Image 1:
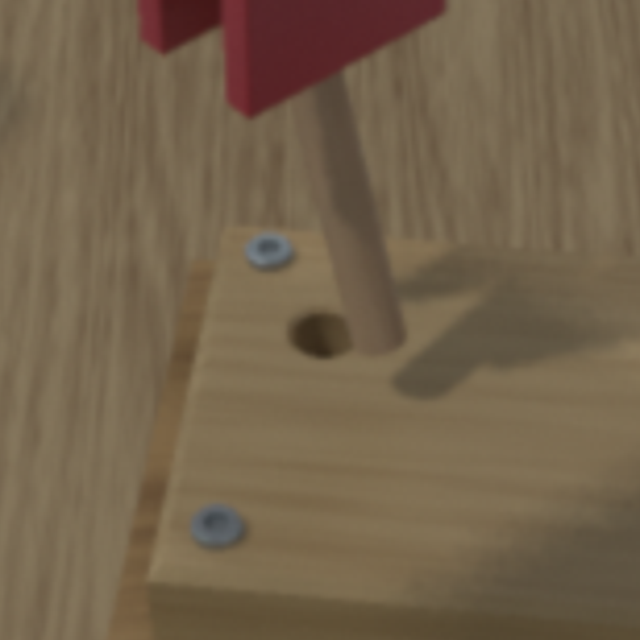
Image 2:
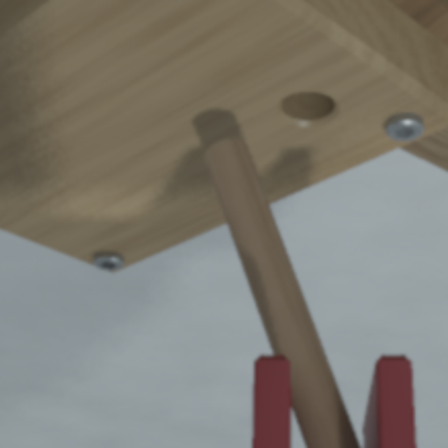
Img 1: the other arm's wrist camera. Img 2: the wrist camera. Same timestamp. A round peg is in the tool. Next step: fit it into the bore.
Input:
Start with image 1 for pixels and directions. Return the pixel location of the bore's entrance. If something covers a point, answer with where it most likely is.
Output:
[324, 331]
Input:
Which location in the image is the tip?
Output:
[380, 340]
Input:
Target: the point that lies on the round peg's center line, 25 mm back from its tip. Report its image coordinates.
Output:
[319, 100]
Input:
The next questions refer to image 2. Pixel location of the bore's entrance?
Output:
[307, 109]
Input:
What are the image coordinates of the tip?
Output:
[225, 152]
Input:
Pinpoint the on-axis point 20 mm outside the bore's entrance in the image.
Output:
[308, 260]
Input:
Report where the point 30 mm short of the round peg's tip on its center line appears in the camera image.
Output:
[310, 384]
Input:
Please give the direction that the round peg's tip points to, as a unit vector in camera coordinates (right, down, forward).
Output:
[-0.32, -0.83, 0.46]
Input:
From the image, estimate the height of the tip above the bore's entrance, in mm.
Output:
6.9 mm
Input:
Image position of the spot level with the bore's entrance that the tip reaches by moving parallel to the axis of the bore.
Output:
[227, 102]
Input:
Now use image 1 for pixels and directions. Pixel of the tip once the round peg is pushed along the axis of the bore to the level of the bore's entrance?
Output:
[378, 391]
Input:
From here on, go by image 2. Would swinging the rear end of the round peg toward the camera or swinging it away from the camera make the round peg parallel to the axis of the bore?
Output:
Away
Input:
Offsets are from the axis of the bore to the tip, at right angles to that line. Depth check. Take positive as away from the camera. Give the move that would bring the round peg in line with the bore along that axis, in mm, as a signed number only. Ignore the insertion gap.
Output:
+1.3
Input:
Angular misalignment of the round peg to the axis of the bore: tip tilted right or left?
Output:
Left
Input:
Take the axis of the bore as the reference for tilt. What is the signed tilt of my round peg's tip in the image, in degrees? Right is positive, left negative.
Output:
-19°
